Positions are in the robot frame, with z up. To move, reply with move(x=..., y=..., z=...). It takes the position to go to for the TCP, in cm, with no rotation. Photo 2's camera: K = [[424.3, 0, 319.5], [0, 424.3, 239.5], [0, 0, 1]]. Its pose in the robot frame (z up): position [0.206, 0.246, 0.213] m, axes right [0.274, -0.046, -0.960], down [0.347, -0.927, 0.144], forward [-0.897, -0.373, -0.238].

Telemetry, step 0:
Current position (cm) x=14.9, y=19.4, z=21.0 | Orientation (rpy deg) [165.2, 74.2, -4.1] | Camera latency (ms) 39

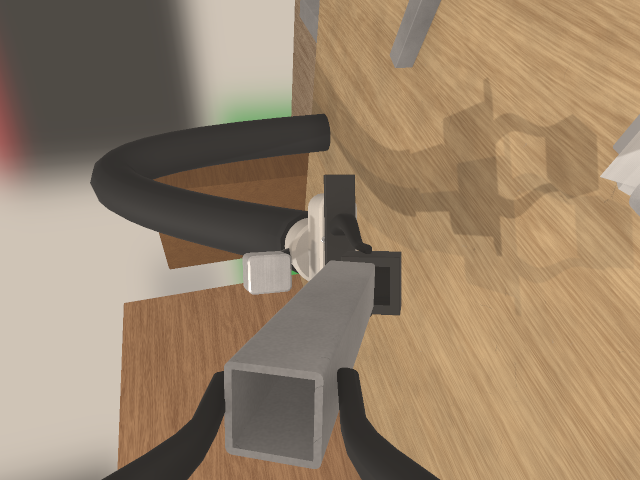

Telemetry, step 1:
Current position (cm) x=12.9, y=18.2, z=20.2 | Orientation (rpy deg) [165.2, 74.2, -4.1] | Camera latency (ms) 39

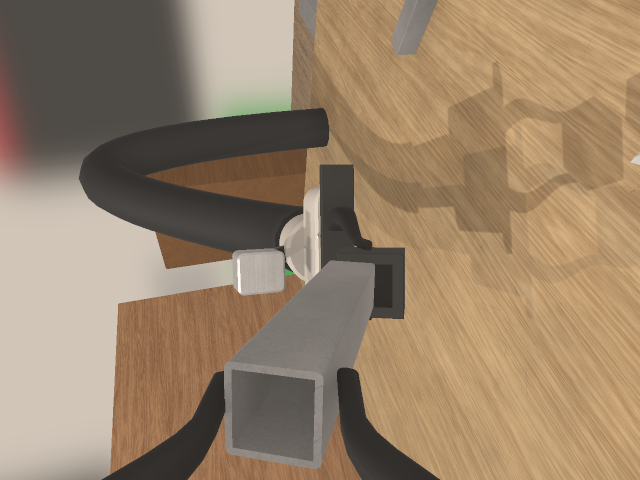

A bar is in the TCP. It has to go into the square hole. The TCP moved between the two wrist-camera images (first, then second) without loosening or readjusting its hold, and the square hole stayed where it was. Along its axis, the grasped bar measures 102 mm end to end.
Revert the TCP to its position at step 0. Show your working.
Now at x=12.9, y=18.2, z=20.2
Move by x=2.0, y=1.2, z=0.8
x: 12.9 + 2.0 = 14.9
y: 18.2 + 1.2 = 19.4
z: 20.2 + 0.8 = 21.0
=> move(x=14.9, y=19.4, z=21.0)
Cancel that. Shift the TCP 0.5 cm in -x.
move(x=12.4, y=18.2, z=20.2)
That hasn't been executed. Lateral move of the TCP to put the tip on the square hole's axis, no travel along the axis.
move(x=13.3, y=17.8, z=19.7)
